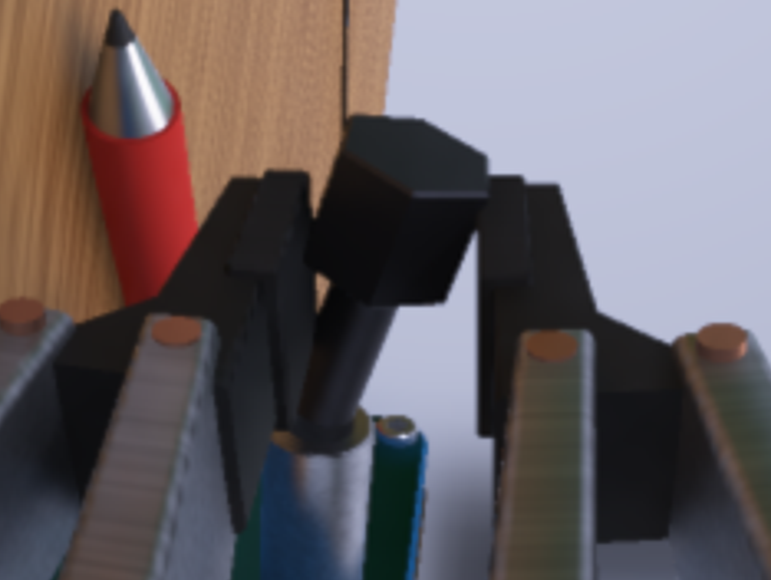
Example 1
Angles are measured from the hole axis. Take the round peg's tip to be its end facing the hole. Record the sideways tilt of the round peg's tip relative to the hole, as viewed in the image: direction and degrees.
Left, 13°
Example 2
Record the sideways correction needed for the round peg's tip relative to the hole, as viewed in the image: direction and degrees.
Right, 13°
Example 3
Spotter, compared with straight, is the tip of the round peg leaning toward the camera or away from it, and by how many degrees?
Away from the camera, 2°
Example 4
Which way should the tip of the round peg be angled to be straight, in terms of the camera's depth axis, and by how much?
Toward the camera, 2°
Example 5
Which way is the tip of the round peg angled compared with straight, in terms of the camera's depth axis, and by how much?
Away from the camera, 2°
